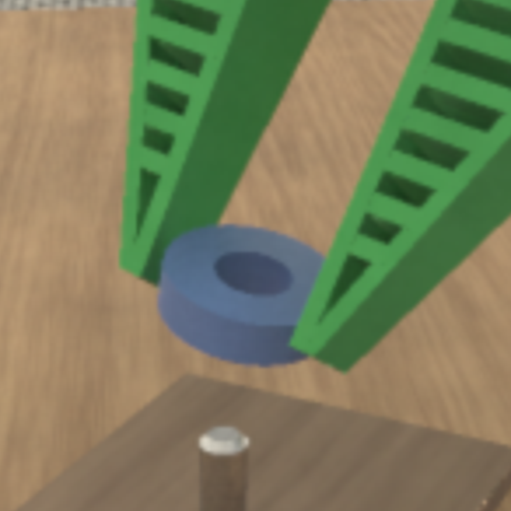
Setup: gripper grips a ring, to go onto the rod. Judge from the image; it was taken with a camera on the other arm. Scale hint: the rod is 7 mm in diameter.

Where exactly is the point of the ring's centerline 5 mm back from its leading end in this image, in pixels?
(251,284)
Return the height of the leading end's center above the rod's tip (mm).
11 mm
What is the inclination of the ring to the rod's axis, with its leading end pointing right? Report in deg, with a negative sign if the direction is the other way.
-10
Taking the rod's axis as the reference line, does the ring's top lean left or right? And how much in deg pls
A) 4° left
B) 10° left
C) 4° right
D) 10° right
D
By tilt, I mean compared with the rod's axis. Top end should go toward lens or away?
away
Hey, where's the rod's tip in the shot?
(223,434)
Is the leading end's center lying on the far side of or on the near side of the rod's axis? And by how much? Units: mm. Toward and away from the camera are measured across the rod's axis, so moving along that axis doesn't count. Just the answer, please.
Far side, 15 mm
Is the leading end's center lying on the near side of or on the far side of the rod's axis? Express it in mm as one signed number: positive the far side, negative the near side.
15
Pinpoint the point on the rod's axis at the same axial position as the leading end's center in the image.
(224,359)
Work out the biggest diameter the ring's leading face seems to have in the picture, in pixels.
177 px
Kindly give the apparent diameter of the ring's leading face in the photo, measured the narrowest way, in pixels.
97 px
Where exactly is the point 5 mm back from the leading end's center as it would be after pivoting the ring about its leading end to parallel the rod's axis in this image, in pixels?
(245,281)
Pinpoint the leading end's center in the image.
(244,314)
